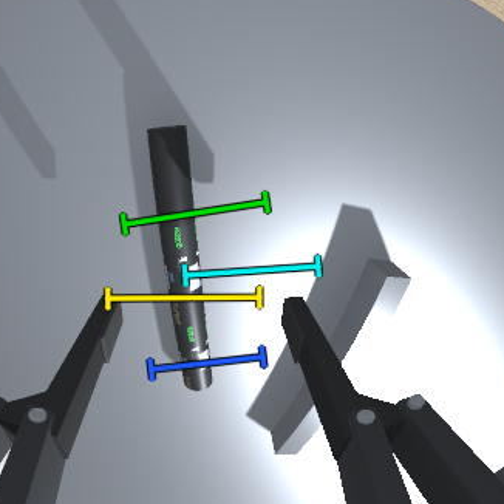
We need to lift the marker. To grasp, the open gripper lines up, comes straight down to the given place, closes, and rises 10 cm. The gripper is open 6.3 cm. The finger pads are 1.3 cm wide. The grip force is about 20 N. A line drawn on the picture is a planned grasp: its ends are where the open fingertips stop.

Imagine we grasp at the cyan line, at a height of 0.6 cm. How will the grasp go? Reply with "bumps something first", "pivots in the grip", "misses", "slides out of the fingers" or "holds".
bumps something first
